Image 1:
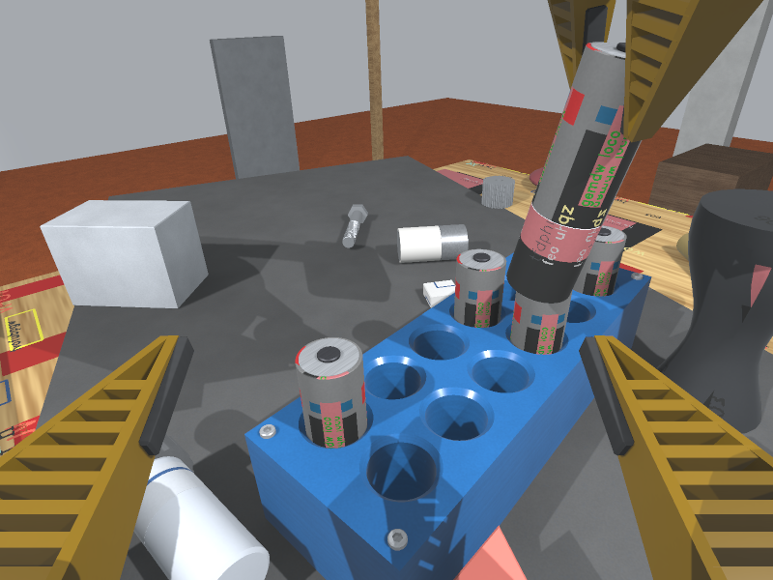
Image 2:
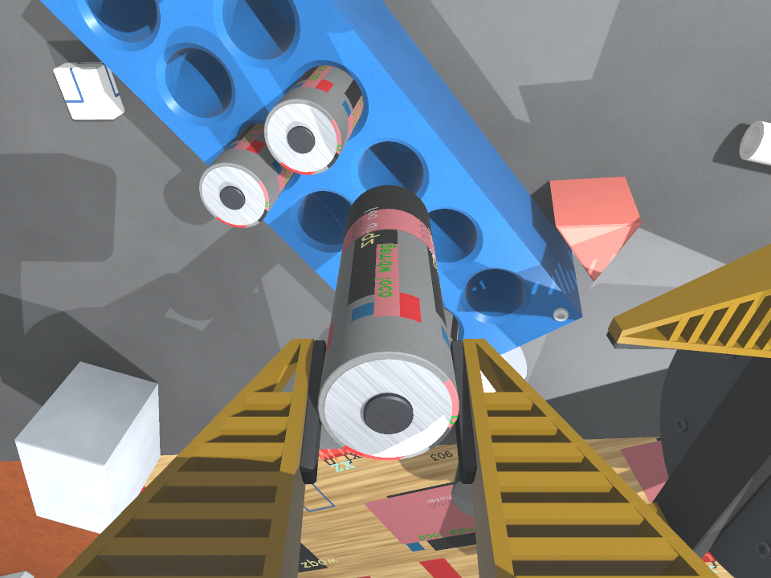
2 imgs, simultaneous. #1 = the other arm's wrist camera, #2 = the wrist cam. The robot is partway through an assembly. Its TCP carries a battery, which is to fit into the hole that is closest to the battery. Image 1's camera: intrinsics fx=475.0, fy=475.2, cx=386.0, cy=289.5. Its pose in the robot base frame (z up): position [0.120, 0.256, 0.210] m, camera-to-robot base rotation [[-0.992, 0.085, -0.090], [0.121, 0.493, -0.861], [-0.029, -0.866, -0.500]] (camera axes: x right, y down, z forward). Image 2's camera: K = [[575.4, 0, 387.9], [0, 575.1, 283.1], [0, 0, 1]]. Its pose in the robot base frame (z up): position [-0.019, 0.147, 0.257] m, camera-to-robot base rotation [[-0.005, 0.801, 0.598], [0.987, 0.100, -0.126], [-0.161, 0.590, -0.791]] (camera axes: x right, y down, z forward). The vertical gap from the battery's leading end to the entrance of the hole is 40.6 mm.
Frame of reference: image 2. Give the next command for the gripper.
Tilt the battery's tail end 7° left and 10° away from the camera, pivoting on its tip. Move the battery 4 mm left and 8 mm away from the camera. Then slide it straight in.

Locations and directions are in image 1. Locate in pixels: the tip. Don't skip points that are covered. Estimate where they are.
(537, 283)

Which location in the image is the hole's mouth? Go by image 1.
(500, 370)

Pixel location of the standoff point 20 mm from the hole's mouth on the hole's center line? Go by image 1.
(505, 326)

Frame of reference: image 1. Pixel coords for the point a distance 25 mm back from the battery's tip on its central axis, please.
(564, 217)

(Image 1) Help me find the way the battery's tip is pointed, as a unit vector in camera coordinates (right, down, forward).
[-0.12, 0.78, 0.61]

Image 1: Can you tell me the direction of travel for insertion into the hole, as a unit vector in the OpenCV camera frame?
[0.03, 0.87, 0.50]

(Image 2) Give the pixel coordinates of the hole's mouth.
(389, 175)

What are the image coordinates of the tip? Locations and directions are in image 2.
(388, 223)

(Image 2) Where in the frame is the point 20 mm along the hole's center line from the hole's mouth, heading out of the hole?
(378, 206)

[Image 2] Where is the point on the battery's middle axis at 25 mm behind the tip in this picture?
(388, 269)

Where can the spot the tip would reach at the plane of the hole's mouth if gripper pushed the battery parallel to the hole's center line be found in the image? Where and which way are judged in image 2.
(409, 157)

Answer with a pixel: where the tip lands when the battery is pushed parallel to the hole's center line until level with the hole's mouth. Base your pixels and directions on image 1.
(523, 379)

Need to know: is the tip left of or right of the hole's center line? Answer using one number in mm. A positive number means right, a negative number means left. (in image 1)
9

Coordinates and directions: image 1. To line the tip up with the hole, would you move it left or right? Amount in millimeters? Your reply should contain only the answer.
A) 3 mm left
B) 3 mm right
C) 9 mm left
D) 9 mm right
C

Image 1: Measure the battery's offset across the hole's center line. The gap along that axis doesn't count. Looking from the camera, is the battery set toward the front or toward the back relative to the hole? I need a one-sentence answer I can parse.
It is set toward the front.

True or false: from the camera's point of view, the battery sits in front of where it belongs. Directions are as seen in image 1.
True
